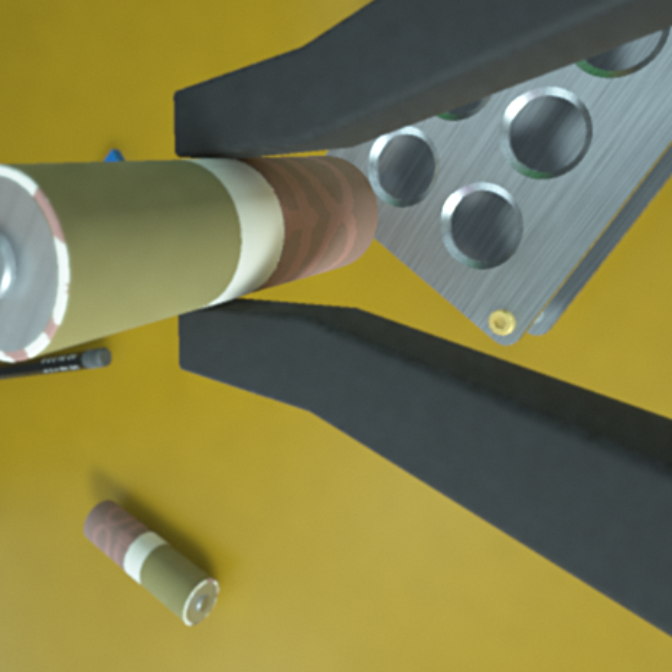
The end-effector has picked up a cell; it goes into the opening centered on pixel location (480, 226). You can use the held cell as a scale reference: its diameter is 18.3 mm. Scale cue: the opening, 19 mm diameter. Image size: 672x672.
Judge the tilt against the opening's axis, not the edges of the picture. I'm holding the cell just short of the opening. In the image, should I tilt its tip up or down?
Down
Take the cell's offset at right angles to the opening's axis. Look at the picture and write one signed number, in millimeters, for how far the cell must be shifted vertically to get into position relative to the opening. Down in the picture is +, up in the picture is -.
+4 mm
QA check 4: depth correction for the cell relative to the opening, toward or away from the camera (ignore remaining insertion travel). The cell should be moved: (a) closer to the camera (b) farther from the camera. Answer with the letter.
b
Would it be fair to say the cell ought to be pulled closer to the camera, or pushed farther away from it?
pushed
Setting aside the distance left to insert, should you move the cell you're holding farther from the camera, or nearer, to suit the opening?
Farther
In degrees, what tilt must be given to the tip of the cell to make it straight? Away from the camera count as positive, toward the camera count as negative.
-8°
